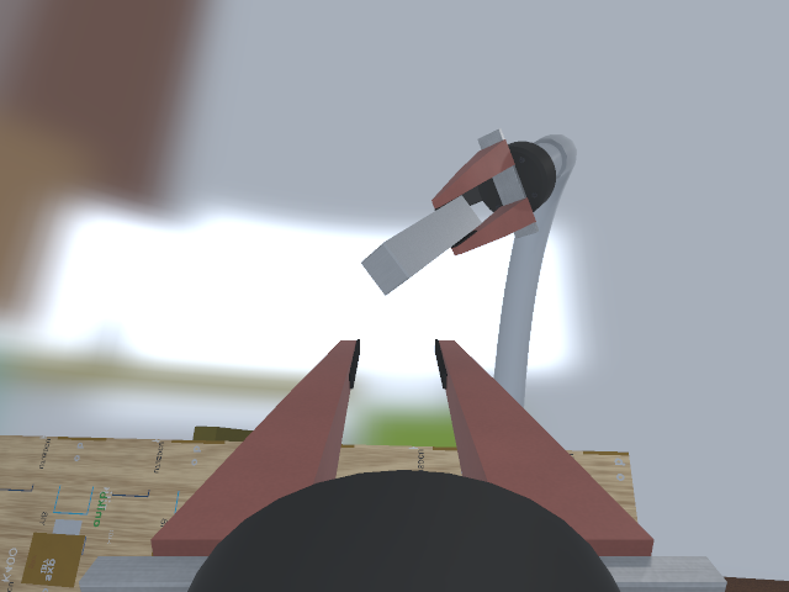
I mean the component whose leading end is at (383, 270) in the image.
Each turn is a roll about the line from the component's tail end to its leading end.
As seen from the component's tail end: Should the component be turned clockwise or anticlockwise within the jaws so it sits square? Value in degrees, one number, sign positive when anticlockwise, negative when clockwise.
16
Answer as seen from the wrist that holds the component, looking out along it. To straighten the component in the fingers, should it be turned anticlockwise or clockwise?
Anticlockwise
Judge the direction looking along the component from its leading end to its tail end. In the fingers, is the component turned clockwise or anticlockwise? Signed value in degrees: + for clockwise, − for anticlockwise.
-16
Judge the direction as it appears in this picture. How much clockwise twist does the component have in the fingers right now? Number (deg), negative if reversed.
-16
